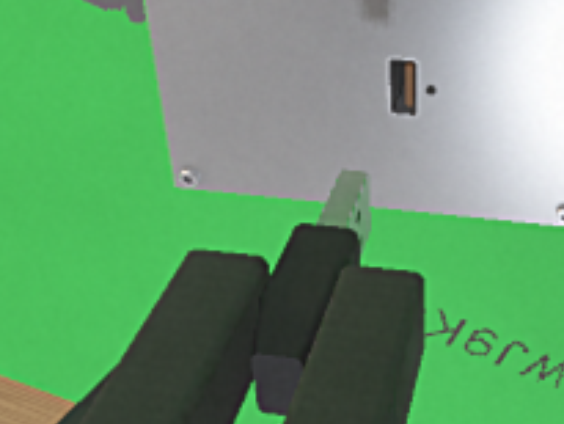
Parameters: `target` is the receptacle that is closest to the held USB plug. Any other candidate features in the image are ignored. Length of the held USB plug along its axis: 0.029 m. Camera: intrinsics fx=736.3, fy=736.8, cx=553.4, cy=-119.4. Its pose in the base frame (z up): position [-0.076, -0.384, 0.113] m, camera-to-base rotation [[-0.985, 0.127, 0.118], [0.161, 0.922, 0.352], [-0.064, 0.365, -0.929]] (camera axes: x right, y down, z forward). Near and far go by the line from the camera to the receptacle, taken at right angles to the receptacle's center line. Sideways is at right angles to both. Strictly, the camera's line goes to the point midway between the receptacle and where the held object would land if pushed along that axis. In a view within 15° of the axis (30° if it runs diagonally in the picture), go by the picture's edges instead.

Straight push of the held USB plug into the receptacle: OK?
Yes. It's lined up and straight, so guide it straight in.
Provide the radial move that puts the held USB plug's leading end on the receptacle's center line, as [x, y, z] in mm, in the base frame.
[-0.2, 0.0, 0.0]
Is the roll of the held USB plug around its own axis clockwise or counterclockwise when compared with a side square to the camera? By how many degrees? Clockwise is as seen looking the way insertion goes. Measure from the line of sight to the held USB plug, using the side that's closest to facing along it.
19 degrees counterclockwise
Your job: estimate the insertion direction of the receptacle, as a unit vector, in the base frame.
[0.00, 0.00, -1.00]
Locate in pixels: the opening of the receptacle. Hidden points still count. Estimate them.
[403, 87]
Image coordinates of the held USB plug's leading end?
[356, 199]
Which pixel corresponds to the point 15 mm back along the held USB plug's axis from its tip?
[322, 283]
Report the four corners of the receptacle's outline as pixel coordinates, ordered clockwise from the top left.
[389, 58], [416, 60], [416, 115], [390, 112]
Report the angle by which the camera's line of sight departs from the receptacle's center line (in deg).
40
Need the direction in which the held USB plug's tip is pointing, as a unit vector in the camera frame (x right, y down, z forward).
[0.07, -0.36, 0.93]
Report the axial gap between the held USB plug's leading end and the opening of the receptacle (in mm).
28.1
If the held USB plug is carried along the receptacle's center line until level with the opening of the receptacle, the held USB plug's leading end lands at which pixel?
[402, 87]
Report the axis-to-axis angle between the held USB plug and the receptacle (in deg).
0
